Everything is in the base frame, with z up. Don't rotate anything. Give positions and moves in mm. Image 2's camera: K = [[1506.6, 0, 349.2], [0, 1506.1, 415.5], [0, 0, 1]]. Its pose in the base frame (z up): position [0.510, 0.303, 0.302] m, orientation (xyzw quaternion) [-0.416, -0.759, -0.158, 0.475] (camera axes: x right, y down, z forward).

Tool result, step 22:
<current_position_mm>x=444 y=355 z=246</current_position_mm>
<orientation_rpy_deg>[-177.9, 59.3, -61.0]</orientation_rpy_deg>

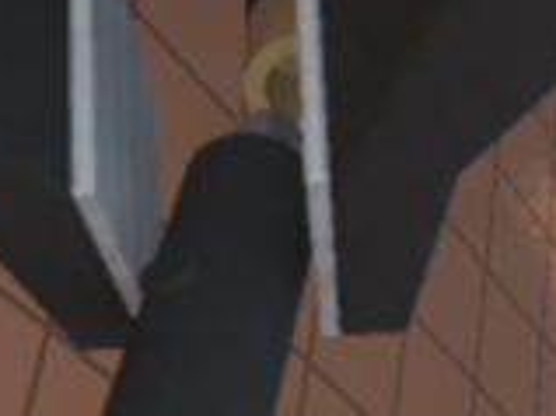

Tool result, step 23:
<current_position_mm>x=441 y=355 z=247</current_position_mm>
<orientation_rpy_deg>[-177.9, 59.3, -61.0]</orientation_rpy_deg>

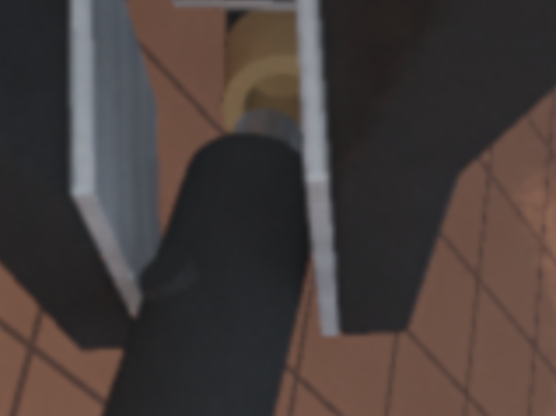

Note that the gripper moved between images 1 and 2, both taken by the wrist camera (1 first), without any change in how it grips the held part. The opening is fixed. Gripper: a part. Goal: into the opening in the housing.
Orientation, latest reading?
[-177.9, 59.3, -61.0]

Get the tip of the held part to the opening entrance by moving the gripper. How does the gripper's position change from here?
x=-4 y=1 z=0
